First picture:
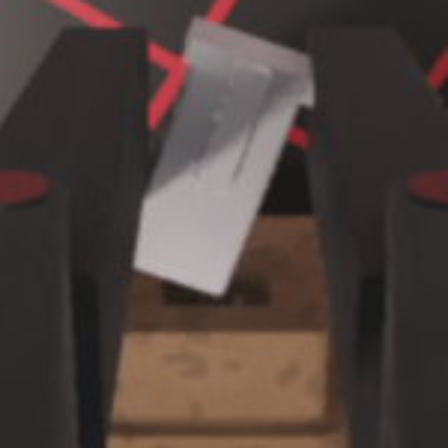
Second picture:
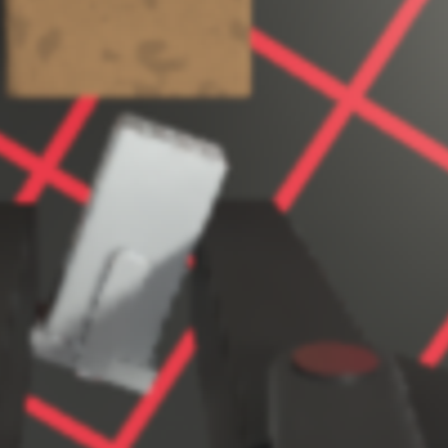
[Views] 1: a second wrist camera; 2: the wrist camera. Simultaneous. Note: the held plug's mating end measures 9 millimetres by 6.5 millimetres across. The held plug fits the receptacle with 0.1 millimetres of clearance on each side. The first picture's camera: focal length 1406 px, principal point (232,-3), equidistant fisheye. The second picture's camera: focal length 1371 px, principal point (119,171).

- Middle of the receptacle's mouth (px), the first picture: (216,288)
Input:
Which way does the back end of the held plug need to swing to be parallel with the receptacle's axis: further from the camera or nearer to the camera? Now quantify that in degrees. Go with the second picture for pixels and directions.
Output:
Nearer, 1°
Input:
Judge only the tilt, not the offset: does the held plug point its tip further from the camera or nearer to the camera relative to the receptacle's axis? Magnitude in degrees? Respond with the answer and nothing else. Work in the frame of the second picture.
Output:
Nearer, 1°
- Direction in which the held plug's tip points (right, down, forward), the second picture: [0.35, -0.91, -0.22]
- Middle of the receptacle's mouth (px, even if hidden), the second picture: (127,80)
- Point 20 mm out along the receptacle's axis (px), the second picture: (127,313)
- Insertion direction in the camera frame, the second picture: [0.00, -0.98, -0.22]
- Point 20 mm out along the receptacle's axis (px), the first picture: (215,70)
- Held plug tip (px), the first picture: (172,264)
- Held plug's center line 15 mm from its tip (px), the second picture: (108,304)
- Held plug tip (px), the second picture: (173,137)
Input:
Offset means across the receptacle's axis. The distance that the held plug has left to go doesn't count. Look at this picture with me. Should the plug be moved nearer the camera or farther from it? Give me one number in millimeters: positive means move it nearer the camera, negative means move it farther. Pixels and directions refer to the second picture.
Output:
-3.5 mm
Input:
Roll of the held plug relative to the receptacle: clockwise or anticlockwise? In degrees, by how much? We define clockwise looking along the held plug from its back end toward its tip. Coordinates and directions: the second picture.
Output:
0°
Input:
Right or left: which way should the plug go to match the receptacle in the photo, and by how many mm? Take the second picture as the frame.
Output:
Left, 3.7 mm
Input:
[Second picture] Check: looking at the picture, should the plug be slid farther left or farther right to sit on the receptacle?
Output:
Farther left
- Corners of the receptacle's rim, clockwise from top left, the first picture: (164,271), (268,271), (270,306), (161,306)
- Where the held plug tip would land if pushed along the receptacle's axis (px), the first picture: (173,307)
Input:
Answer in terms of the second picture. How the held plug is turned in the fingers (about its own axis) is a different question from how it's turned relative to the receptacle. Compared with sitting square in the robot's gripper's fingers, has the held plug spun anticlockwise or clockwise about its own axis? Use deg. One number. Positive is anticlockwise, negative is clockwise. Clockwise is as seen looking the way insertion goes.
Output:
0
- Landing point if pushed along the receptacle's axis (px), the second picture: (173,87)
